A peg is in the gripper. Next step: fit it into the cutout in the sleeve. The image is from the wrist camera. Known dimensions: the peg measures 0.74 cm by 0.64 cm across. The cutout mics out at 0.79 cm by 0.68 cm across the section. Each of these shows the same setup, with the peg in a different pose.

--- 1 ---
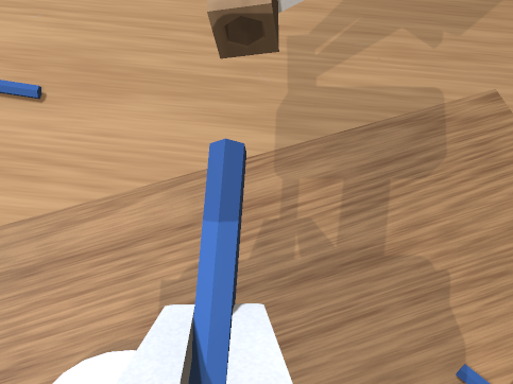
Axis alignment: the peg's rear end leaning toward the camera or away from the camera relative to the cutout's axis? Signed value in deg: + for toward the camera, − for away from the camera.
-4
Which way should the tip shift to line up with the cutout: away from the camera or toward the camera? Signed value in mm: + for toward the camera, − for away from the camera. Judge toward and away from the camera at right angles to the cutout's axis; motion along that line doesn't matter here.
7
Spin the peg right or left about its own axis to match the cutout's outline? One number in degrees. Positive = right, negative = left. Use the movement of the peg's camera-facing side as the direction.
-2
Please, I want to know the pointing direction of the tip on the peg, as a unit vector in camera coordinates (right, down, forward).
[0.08, -0.97, 0.25]

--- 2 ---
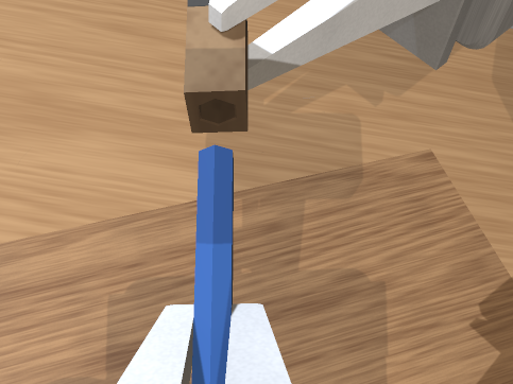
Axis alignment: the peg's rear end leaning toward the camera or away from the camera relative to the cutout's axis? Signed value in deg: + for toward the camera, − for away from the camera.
0
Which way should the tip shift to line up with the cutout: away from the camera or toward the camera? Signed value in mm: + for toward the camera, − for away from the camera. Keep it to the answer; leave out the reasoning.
0
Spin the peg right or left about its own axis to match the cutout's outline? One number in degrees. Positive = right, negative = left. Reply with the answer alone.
0
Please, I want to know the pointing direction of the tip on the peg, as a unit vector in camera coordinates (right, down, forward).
[0.01, -0.93, 0.36]

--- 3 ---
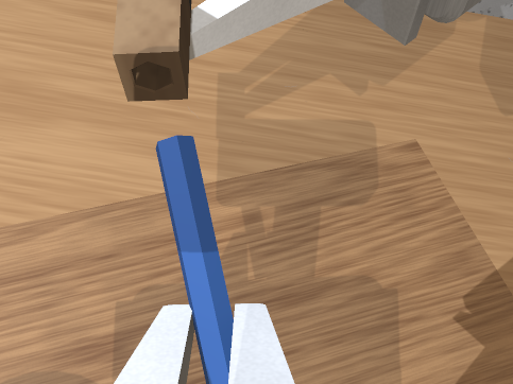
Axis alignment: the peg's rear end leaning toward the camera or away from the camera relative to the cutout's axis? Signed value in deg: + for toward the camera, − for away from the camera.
-16
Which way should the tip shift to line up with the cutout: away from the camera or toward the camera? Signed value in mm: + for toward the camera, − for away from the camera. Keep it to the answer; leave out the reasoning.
1
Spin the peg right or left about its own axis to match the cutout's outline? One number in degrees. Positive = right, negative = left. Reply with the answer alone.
-13
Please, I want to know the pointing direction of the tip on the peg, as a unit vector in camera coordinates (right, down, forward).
[-0.21, -0.98, 0.06]

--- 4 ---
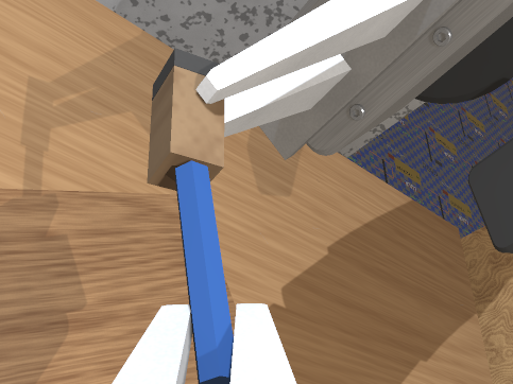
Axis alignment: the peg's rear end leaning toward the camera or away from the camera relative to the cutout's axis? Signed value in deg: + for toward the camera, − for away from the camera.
11
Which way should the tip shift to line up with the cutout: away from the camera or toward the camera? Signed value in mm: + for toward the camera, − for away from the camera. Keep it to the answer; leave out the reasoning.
-3
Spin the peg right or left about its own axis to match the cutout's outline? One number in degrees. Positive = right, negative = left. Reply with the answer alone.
23
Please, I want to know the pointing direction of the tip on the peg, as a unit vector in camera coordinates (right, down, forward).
[-0.12, -0.84, 0.53]

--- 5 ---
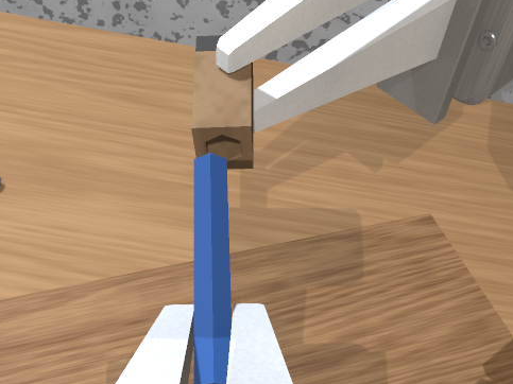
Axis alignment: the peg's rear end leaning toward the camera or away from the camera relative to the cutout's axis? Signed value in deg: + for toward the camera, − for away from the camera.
0
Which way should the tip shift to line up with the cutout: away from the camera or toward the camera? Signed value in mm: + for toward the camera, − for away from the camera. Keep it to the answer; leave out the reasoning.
-1
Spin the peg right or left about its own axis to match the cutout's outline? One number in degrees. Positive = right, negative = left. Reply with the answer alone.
-5
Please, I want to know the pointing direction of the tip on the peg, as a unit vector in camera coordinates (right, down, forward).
[-0.02, -0.89, 0.46]

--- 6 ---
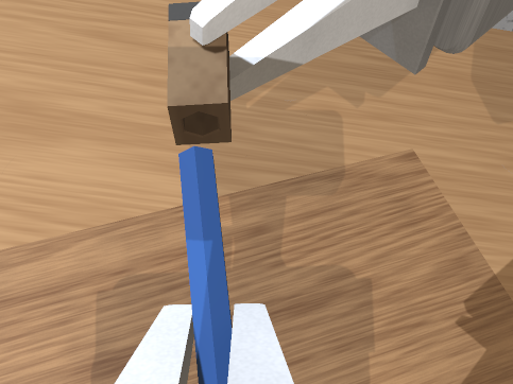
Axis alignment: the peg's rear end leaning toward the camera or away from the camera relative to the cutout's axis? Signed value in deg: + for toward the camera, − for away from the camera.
0
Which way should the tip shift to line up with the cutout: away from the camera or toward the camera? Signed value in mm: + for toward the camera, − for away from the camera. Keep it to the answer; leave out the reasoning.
-2
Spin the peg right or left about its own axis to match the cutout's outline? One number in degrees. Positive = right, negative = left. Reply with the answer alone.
0
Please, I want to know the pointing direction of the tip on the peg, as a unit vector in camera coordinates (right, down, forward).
[-0.10, -0.93, 0.36]

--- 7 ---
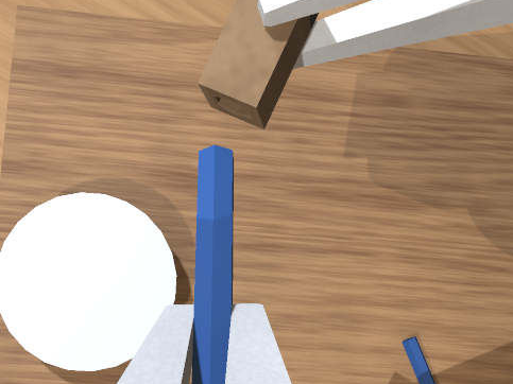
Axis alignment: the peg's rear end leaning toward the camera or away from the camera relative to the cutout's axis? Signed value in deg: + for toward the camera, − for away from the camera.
27
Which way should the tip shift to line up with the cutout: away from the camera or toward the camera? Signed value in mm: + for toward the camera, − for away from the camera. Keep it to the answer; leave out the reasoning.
3
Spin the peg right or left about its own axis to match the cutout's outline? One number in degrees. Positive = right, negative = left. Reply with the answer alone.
-1
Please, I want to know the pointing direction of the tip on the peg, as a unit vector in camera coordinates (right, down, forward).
[0.01, -0.93, 0.36]

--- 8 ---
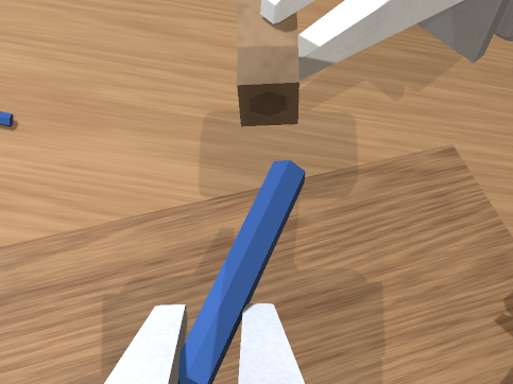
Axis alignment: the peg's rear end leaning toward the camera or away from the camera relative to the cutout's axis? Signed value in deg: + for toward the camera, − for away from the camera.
7
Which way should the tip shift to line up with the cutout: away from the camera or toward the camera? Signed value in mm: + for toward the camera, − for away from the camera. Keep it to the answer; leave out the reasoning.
4
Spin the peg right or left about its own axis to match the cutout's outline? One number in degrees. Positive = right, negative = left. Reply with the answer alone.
-1
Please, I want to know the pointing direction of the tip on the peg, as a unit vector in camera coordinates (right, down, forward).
[0.40, -0.83, 0.40]
